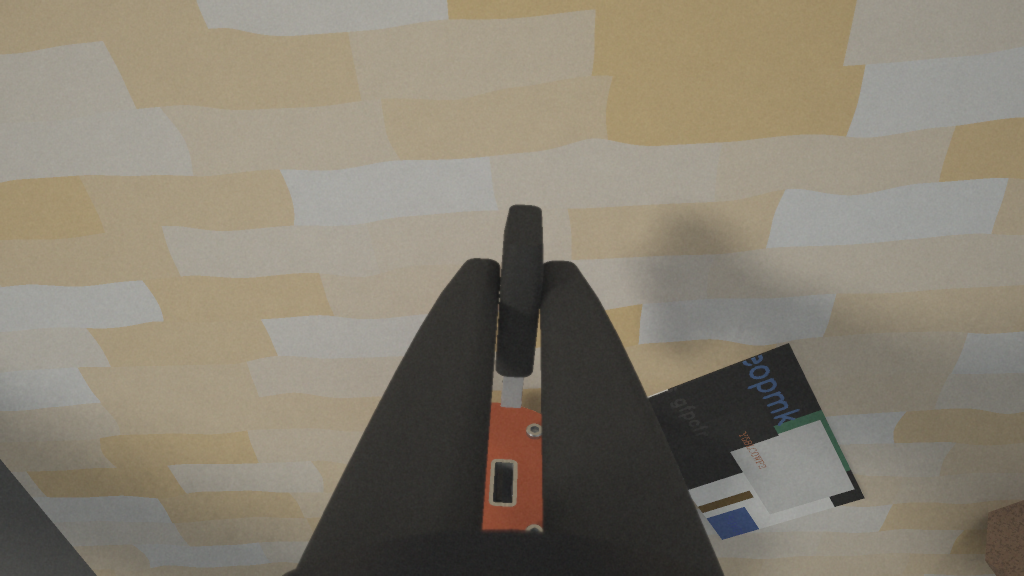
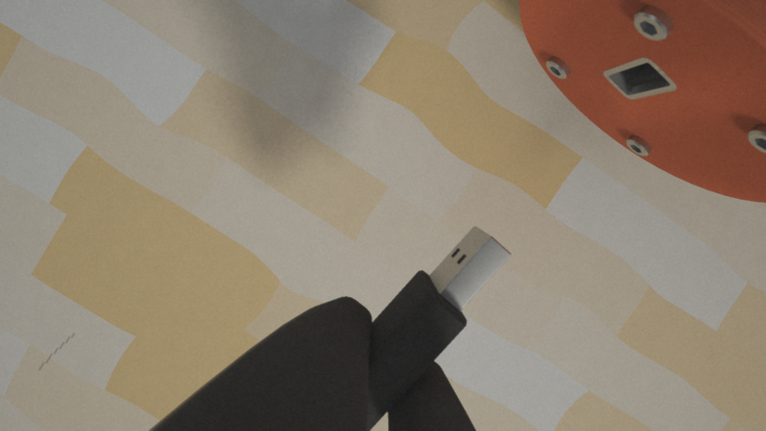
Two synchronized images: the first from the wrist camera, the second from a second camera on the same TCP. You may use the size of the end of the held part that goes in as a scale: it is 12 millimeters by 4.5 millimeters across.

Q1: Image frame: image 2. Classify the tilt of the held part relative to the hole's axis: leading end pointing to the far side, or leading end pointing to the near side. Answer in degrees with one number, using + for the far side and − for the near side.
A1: 0
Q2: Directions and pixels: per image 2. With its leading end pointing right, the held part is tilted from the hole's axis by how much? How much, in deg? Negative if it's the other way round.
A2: 0
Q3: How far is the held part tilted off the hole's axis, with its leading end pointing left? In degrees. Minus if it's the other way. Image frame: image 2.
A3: 0
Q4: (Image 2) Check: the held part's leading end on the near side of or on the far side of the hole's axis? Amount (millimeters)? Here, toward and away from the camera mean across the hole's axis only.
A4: 0.0 mm
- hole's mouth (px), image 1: (503, 482)
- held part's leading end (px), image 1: (511, 388)
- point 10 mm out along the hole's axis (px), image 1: (505, 456)
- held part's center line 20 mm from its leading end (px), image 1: (517, 320)
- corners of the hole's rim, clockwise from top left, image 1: (495, 461), (513, 463), (512, 503), (492, 502)
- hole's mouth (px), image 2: (637, 80)
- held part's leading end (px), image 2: (492, 238)
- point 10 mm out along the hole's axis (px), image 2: (593, 127)
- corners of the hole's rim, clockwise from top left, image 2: (607, 75), (648, 61), (671, 85), (627, 95)
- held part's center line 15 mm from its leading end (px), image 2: (430, 306)
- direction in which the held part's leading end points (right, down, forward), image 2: [0.66, -0.75, -0.06]
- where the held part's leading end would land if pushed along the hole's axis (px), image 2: (637, 79)
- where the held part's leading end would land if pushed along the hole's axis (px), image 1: (503, 482)
